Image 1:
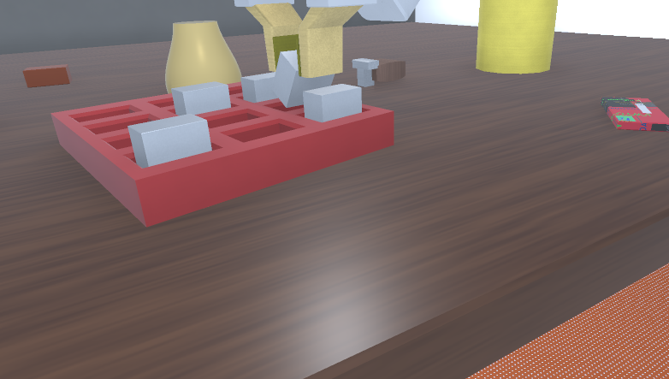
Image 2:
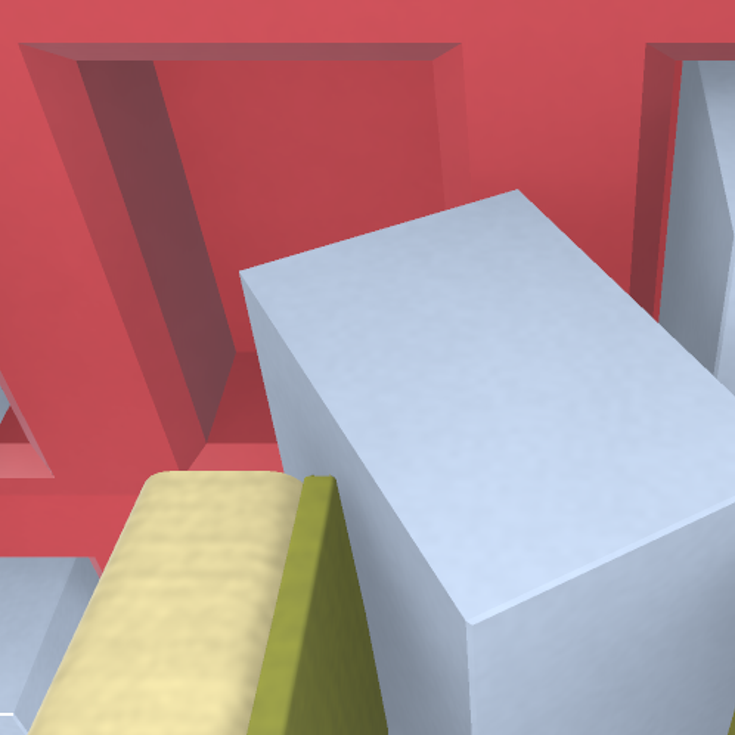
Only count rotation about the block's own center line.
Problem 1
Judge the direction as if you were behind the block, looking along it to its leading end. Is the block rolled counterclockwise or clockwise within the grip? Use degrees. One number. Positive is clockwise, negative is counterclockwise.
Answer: +2
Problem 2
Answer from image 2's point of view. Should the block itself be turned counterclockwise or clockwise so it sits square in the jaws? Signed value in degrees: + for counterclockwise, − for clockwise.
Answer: +2
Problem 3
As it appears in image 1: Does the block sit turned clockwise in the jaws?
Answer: yes
